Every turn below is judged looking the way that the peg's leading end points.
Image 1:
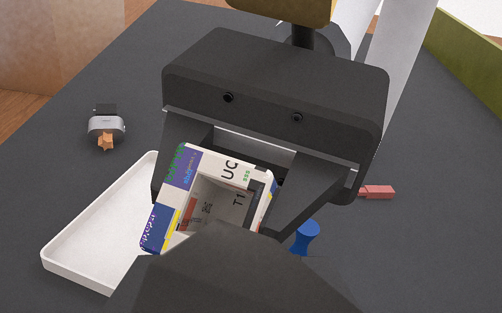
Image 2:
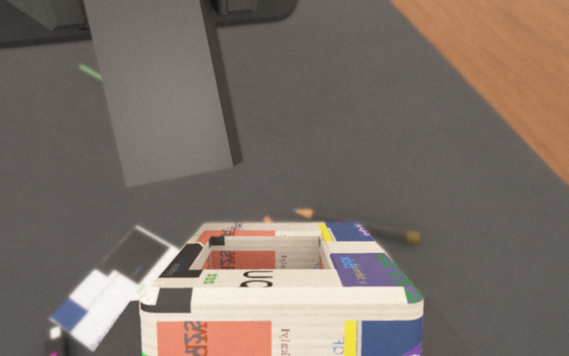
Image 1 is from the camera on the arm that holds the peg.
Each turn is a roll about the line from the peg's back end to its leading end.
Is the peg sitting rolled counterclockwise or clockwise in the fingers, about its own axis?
Clockwise
